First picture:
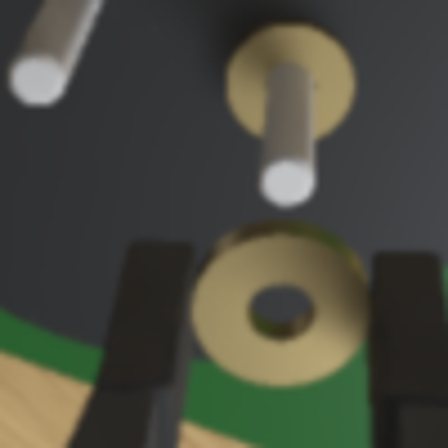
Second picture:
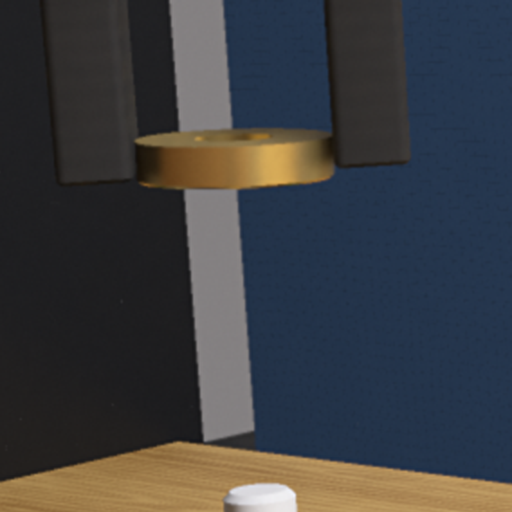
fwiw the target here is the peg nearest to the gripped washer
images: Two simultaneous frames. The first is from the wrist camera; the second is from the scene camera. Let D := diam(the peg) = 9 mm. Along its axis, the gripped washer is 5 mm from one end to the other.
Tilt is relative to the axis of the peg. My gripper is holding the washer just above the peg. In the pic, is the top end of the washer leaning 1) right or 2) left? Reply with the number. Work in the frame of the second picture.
1

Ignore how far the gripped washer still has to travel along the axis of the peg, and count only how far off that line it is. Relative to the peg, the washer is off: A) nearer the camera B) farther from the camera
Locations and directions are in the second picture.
B
